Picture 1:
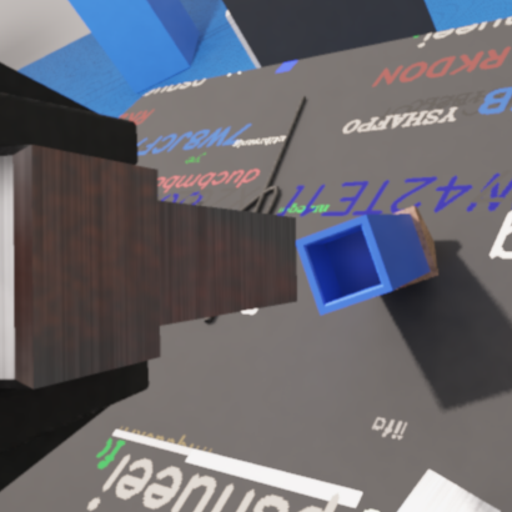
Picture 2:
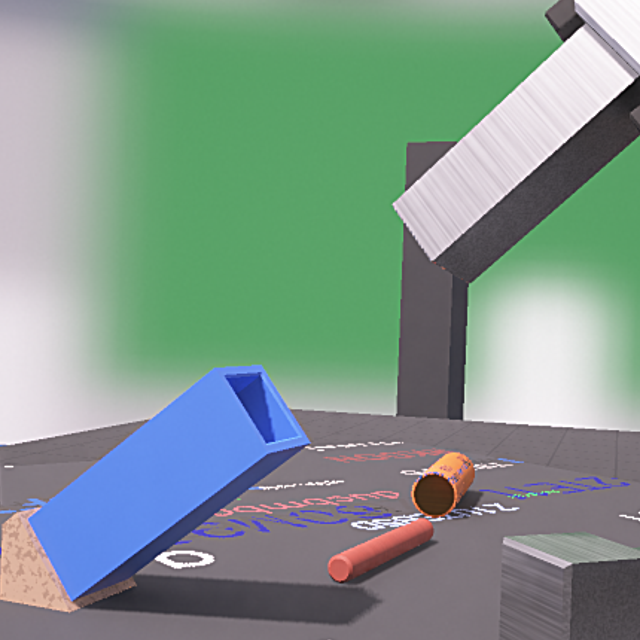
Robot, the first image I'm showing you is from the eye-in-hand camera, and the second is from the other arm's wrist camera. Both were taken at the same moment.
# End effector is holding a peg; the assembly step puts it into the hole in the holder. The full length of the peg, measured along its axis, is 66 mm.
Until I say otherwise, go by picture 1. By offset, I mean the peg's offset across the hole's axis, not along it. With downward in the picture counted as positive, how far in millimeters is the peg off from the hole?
-4.7 mm
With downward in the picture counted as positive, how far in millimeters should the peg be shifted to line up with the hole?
+4.7 mm
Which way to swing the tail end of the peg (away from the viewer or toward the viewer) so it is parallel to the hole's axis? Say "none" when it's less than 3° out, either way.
none
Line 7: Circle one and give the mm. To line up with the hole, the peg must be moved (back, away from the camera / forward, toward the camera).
Forward, toward the camera, 0.9 mm
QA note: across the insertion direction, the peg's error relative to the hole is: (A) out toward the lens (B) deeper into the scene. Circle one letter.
B
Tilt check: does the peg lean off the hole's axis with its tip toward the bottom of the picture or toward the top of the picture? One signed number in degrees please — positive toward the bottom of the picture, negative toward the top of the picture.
4
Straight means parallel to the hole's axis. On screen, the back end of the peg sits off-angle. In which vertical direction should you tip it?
Down
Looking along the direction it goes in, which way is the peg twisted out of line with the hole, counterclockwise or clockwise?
It's twisted 18° clockwise out of line.
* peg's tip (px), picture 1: (258, 260)
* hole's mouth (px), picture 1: (342, 265)
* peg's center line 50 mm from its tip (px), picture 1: (55, 265)
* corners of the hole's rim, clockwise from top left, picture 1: (305, 246), (360, 225), (381, 284), (325, 304)
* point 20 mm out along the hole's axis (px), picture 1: (315, 272)
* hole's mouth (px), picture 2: (264, 406)
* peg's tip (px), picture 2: (430, 245)
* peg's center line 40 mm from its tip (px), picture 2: (602, 90)
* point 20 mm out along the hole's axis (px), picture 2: (340, 347)
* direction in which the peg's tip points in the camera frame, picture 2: [-0.71, 0.64, 0.29]
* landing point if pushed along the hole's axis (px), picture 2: (251, 386)
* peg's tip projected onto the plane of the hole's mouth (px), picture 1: (335, 247)
